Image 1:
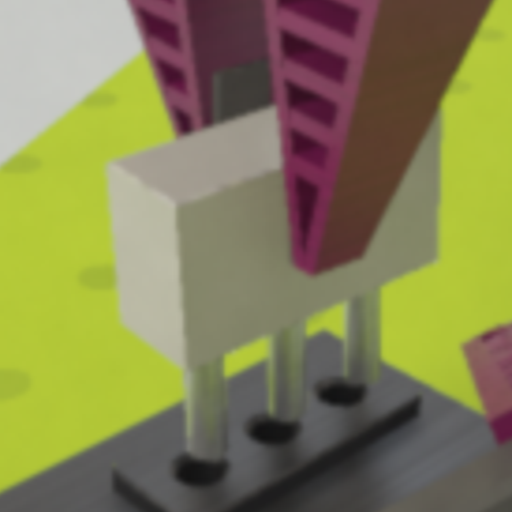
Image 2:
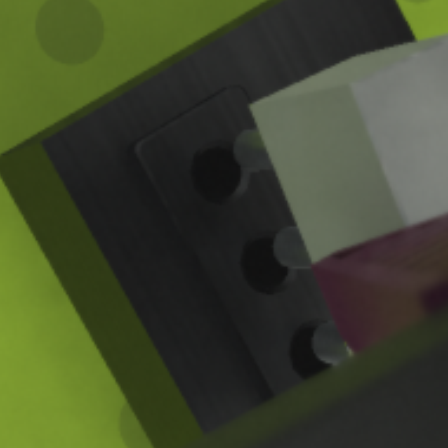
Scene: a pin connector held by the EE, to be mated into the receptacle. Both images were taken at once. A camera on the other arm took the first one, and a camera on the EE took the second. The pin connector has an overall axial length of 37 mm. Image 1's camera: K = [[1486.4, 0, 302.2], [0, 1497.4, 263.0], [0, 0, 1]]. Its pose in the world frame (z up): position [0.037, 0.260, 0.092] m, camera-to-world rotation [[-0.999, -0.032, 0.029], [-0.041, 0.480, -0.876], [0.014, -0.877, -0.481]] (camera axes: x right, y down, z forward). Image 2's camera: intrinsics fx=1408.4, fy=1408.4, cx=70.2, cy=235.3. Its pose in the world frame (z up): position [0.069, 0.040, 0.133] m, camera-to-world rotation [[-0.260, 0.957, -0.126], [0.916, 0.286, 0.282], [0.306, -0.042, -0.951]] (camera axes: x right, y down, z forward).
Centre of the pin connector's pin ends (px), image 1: (288, 409)
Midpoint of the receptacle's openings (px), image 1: (272, 428)
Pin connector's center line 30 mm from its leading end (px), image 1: (281, 191)
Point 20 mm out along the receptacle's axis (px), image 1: (273, 287)
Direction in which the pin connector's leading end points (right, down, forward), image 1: [0.02, 0.87, 0.50]
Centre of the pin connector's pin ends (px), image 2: (291, 247)
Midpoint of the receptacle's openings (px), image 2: (269, 262)
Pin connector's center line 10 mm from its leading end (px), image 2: (335, 247)
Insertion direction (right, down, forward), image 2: [-0.31, 0.04, 0.95]
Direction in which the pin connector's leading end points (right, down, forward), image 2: [-0.32, 0.00, 0.95]
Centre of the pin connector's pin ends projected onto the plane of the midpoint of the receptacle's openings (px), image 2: (278, 248)
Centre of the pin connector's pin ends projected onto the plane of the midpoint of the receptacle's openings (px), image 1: (288, 432)
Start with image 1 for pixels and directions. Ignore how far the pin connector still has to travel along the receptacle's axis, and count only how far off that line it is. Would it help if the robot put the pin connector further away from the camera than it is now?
Yes
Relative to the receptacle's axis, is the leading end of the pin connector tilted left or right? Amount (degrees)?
Right, 2°
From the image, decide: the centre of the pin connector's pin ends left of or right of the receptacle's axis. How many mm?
Right, 1.9 mm
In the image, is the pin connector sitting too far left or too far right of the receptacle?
Right
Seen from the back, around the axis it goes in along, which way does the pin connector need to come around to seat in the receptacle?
Counterclockwise
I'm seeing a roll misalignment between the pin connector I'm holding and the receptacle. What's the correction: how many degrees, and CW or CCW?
6° CCW
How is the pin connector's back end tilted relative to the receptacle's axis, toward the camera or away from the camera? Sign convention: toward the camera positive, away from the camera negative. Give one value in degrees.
+1
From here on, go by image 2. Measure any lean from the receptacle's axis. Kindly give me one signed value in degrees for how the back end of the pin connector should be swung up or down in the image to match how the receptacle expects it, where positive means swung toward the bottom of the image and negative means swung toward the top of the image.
-2°
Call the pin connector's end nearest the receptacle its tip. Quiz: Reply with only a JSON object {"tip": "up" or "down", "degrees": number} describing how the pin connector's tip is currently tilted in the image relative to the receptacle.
{"tip": "up", "degrees": 2}
